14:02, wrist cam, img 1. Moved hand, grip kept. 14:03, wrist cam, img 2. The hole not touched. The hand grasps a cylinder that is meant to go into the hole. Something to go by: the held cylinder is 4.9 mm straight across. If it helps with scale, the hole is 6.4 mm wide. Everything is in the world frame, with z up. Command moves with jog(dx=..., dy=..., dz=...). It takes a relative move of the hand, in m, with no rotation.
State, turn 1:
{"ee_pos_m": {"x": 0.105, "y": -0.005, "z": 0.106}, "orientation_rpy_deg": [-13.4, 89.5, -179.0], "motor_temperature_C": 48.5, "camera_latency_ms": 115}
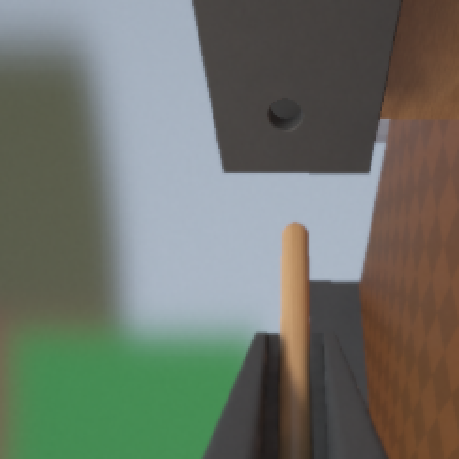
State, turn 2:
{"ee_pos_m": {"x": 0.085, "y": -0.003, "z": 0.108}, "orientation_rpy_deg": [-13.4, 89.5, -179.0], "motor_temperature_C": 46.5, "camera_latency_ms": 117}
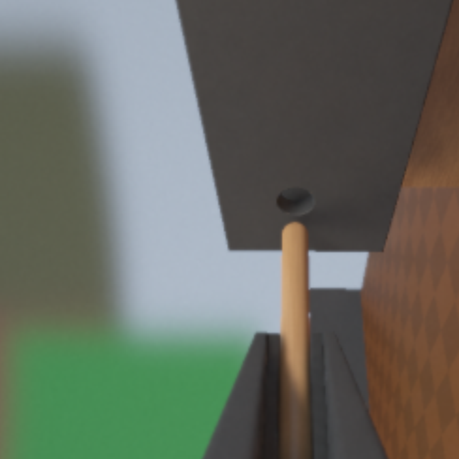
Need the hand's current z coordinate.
0.108 m
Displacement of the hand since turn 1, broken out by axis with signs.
{"x": -0.020, "y": 0.002, "z": 0.002}
